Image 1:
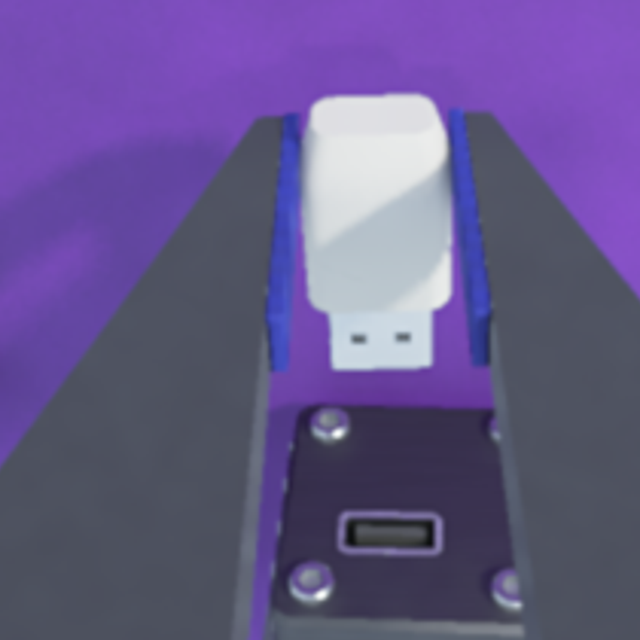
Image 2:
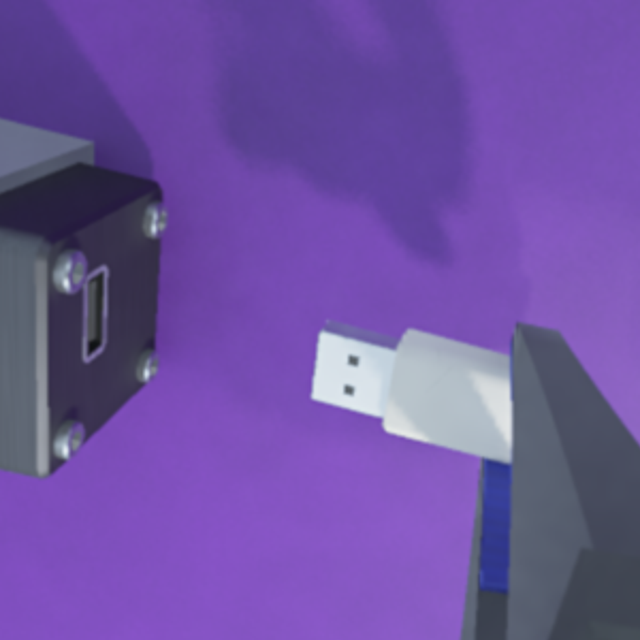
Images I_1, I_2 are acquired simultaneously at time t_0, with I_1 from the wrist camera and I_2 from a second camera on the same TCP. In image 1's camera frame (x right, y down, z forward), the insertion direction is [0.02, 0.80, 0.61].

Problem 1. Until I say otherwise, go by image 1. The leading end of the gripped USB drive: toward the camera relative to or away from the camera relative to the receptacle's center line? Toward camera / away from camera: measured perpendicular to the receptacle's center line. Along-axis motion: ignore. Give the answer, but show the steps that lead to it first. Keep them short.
Image 1: leading end at (381, 354), receptacle at (390, 533)
Image 2: leading end at (319, 359), receptacle at (95, 314)
Let g be the gap along the axis, d the offset away from image 1's camera, and s the offset to the right in image 1
s ≈ -0.3 mm
In image 1 it looks 21.3 mm out along the axis: 0.59 g + 0.81 d = 21.3
In image 2 it looks 31.5 mm out along the axis: 0.92 g + 0.33 d + 0.2 s = 31.5
Solving: g = 33.7 mm, d = 1.8 mm
Final answer: Away

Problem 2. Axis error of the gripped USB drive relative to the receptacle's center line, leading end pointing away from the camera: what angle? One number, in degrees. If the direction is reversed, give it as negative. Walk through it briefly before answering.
If it were straight, the gripped USB drive would be seen about 44° from end-on
It's seen about 40° from end-on
Its rear end leans 44 - 40 = 4° toward the camera, so its leading end points away from the camera
Final answer: 4
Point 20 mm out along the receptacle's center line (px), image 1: (387, 438)
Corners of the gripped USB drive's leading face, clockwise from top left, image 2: (328, 318), (320, 384), (310, 398), (319, 331)
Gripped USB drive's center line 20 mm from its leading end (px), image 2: (445, 393)
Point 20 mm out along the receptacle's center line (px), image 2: (227, 345)
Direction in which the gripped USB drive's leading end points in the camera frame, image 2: [-0.97, -0.26, -0.01]
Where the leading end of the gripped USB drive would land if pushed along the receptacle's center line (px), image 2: (101, 306)
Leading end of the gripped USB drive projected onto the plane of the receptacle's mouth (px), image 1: (387, 521)
